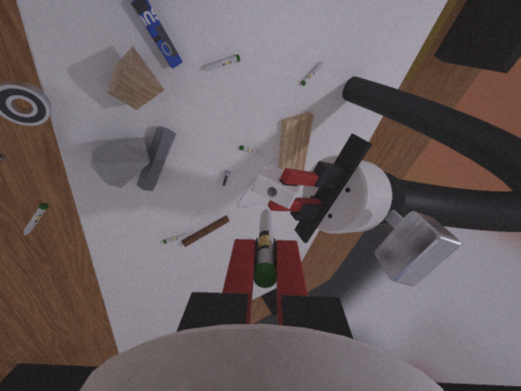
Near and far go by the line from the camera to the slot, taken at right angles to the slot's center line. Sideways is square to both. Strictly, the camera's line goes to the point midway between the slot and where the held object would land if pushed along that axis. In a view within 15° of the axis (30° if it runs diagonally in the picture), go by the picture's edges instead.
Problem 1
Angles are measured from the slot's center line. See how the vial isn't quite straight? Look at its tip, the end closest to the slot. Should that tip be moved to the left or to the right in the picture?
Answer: Right

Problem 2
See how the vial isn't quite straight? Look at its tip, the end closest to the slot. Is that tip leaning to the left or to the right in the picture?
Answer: Left

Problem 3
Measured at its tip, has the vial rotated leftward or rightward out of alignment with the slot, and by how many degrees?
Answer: Leftward, 12.3°

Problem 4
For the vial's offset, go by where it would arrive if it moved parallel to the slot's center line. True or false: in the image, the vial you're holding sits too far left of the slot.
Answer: False

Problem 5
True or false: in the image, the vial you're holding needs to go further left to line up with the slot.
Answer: True
